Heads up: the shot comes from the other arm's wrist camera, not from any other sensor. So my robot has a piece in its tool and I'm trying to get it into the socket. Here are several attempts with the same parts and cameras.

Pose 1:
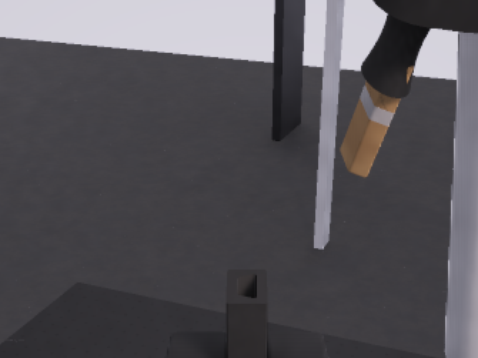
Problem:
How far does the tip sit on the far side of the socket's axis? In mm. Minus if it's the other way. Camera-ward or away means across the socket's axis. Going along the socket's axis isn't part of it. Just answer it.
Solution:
-0.5

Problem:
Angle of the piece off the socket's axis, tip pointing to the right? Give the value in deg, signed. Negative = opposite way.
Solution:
-14

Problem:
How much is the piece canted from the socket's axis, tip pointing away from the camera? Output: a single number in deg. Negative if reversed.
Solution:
+16

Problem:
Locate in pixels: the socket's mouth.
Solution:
(246, 285)

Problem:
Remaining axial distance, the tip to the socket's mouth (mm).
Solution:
17.0 mm

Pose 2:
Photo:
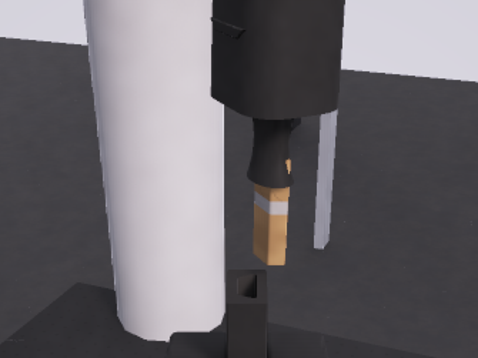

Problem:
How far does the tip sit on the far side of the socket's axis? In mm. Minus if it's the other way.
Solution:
+2.6

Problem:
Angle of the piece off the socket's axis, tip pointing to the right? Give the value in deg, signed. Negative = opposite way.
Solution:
-1

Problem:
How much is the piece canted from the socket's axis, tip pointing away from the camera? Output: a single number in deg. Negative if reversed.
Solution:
0

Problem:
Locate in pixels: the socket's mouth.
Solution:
(246, 285)

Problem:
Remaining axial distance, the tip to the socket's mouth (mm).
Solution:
2.7 mm

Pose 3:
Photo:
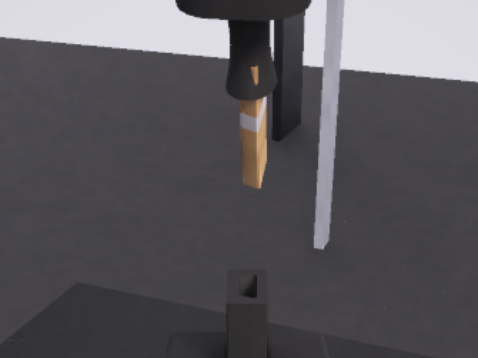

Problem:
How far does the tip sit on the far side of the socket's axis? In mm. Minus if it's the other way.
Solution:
-4.6

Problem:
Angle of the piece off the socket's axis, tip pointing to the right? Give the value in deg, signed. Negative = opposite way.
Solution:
+2

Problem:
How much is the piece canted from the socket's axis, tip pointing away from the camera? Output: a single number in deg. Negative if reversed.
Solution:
+13

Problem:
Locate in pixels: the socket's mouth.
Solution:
(246, 285)

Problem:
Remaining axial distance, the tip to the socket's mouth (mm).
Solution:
16.6 mm

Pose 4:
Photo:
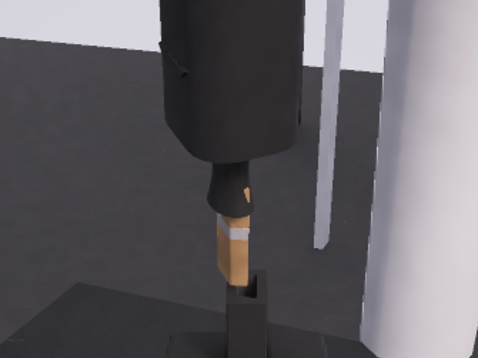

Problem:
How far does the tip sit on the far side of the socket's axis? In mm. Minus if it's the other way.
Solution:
-1.0

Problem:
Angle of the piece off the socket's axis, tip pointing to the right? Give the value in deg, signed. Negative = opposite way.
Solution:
0

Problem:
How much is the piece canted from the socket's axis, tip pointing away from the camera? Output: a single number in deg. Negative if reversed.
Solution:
+10

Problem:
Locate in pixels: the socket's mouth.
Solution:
(246, 285)

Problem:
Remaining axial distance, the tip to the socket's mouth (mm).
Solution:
2.2 mm

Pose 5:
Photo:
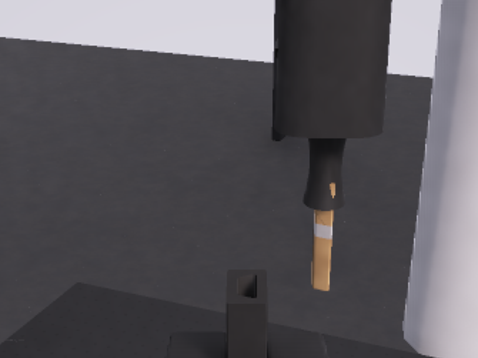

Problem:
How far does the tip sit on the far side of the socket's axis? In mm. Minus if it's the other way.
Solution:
+1.0

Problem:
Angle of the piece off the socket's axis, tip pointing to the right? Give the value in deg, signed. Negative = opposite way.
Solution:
0

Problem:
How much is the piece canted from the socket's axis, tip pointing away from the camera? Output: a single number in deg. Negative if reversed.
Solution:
-4

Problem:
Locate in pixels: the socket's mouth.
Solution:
(246, 285)

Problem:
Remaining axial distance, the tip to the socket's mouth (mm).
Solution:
0.3 mm

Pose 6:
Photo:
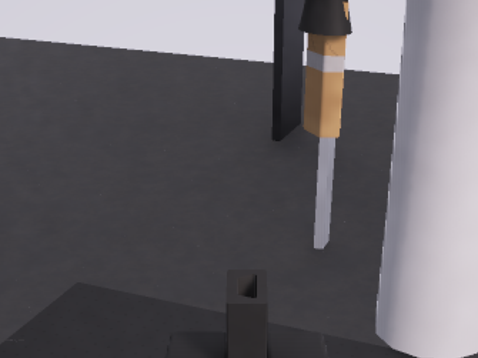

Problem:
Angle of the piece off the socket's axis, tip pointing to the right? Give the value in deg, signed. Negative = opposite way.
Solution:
0

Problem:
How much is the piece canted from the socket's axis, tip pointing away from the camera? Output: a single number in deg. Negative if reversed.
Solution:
-2

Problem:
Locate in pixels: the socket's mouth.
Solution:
(246, 285)

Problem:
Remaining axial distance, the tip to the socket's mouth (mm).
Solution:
20.0 mm

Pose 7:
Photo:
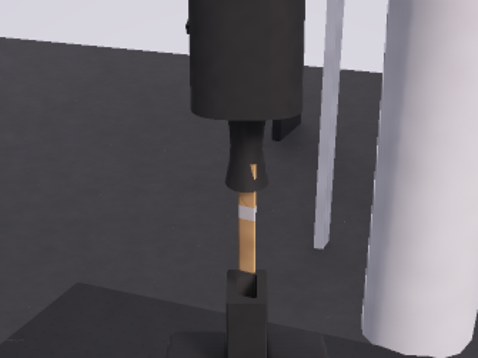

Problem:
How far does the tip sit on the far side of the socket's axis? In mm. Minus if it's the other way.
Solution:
0.0

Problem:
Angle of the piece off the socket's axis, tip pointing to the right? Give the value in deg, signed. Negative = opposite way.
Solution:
0

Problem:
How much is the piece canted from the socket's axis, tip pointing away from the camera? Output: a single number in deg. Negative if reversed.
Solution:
0

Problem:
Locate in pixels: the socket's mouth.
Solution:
(246, 285)

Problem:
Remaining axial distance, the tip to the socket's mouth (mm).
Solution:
3.3 mm
